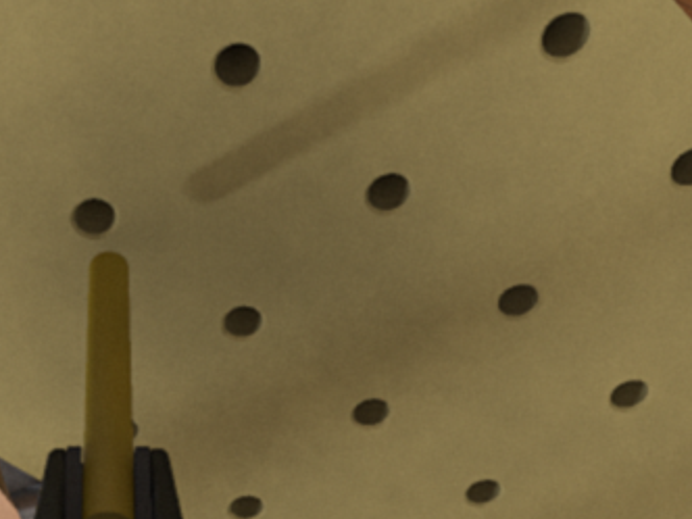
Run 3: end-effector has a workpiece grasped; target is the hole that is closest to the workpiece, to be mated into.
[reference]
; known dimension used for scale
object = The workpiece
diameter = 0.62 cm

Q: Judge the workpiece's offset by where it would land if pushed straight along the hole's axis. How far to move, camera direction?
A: 4 mm toward the camera.
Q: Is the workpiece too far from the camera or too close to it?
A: Too far from the camera, by 4 mm.
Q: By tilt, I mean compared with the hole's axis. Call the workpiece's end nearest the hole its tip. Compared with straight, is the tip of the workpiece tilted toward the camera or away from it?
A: The tip is tilted 4° away from the camera.
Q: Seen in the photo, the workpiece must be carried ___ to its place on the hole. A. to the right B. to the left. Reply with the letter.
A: B
